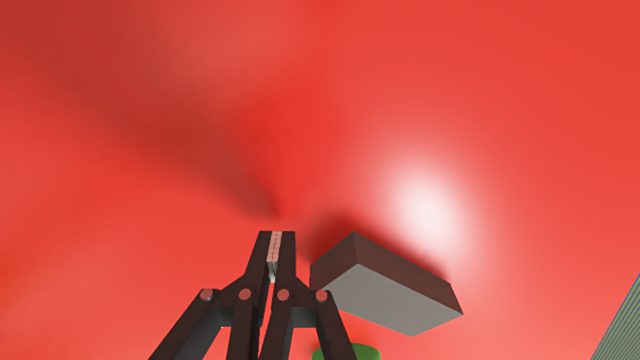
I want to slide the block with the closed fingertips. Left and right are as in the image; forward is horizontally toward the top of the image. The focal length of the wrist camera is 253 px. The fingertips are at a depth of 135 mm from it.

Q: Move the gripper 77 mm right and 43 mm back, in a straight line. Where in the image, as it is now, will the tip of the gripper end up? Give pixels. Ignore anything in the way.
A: (406, 286)

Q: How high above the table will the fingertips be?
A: 13 mm

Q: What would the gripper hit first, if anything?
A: The block
